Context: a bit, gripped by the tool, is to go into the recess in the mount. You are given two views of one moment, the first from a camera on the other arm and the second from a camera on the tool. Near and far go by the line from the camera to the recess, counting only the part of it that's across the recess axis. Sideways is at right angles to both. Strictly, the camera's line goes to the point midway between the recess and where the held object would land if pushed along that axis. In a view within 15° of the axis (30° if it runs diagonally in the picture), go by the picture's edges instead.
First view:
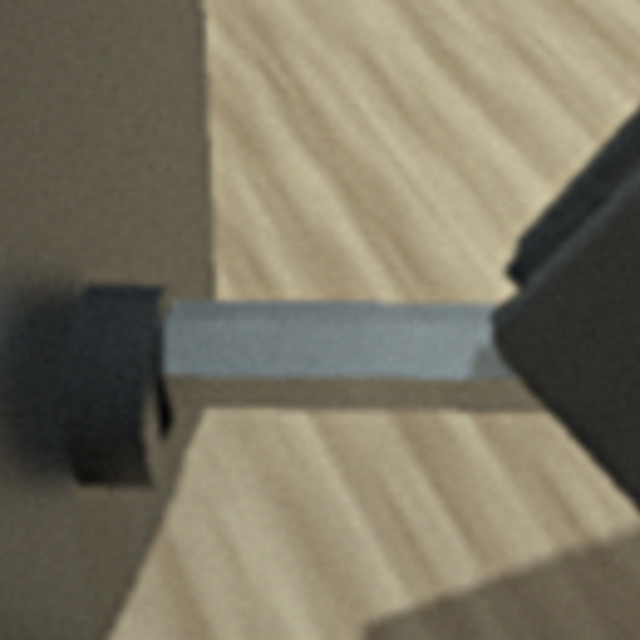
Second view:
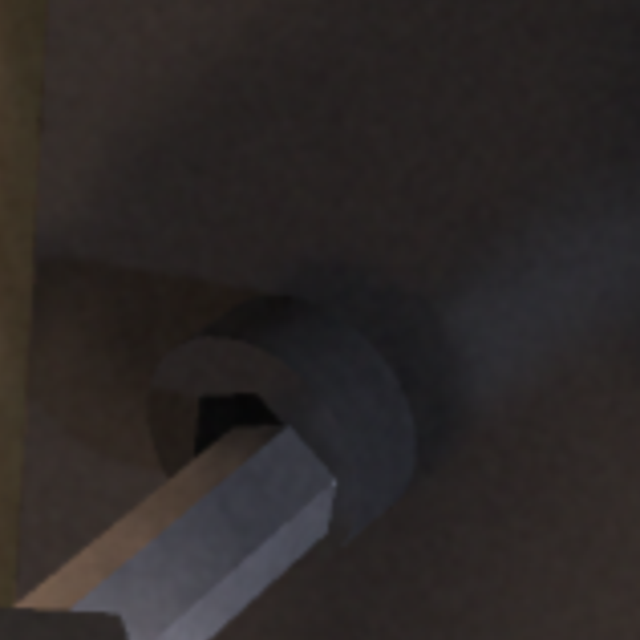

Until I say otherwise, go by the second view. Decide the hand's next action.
Shift the bit 2.1 mm up in the image and 1.4 mm farther from the camera. Then guide it straight in.
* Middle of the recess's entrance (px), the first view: (166, 388)
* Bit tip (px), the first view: (168, 354)
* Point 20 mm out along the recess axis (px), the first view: (456, 402)
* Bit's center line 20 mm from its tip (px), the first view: (458, 356)
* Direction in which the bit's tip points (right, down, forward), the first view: [-0.97, 0.02, 0.23]
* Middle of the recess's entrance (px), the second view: (249, 452)
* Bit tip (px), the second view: (285, 475)
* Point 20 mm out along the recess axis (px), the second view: (11, 633)
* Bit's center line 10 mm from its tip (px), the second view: (178, 566)
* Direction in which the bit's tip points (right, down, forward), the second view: [0.67, -0.39, 0.63]
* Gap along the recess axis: 0.3 mm
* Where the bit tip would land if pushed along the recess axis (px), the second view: (287, 473)
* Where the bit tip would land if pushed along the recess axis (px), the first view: (164, 353)
